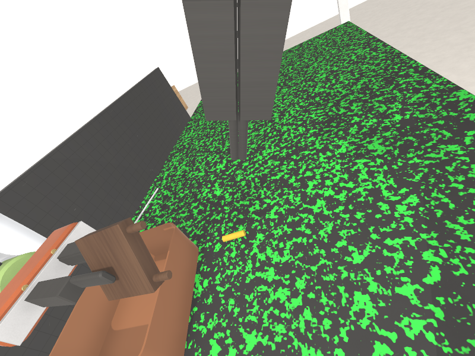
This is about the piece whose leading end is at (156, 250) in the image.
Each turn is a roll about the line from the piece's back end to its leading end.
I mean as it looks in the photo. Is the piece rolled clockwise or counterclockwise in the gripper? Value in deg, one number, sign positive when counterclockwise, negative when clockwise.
-28
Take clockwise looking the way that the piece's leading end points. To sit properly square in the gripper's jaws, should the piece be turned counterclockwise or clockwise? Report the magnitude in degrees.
28 degrees clockwise
